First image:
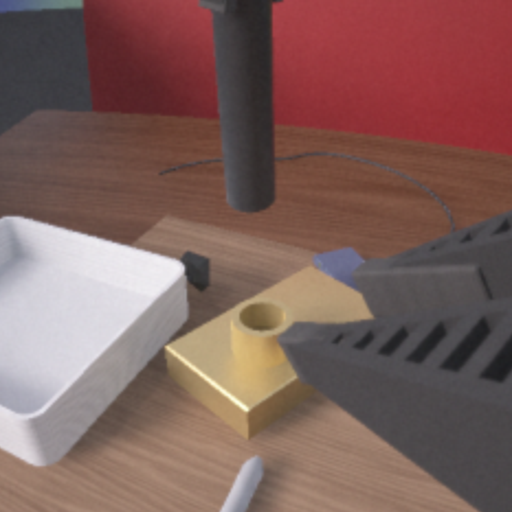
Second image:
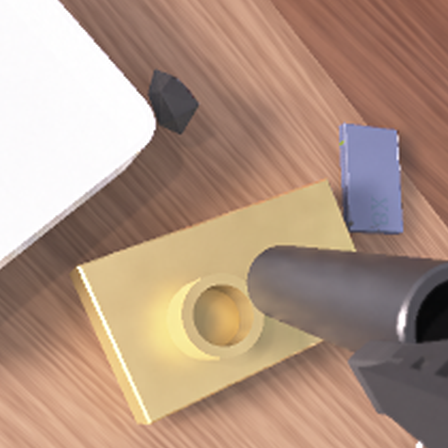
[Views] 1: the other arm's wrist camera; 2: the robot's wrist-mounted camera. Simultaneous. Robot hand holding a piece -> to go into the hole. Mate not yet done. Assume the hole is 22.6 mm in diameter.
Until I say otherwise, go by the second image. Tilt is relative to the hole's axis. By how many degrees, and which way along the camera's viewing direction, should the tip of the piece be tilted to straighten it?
9° toward the camera
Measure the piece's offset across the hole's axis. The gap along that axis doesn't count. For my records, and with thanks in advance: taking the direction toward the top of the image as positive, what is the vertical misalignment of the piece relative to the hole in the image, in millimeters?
+4.7 mm
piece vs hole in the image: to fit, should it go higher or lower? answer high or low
low
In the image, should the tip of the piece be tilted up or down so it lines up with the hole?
down
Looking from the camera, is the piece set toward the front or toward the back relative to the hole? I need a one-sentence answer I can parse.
It is set toward the front.
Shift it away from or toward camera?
Away
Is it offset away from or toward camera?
Toward
